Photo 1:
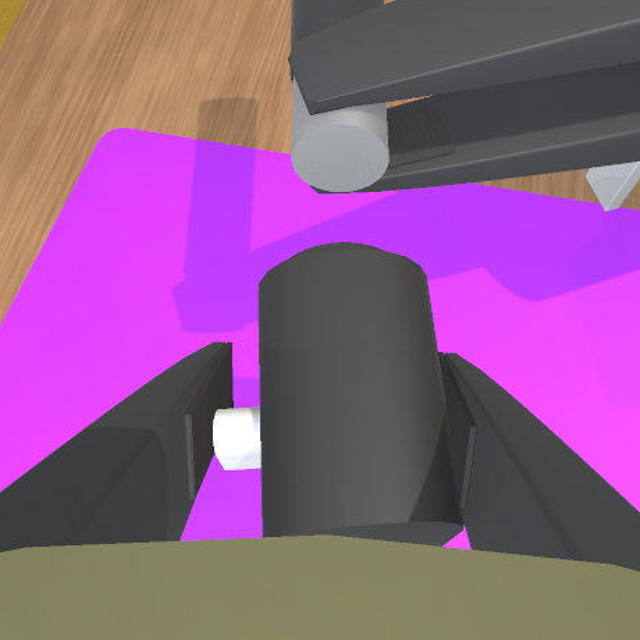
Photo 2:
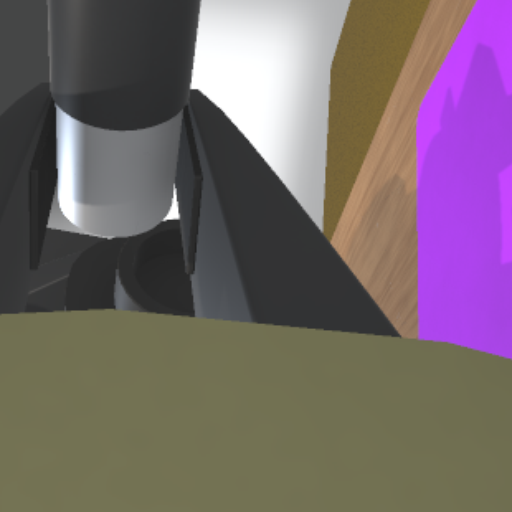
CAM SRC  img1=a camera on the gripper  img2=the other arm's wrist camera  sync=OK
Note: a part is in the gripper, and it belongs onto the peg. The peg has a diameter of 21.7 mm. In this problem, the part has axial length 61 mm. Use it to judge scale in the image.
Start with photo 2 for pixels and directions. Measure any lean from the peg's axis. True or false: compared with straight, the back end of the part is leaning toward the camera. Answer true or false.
true
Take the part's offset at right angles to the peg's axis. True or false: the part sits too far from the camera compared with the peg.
True
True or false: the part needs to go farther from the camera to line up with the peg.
False
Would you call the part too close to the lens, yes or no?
No
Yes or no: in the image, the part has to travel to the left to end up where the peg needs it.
Yes
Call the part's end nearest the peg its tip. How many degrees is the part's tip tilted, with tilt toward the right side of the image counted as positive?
2°
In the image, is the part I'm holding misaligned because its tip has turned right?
Yes
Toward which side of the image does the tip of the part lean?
Right
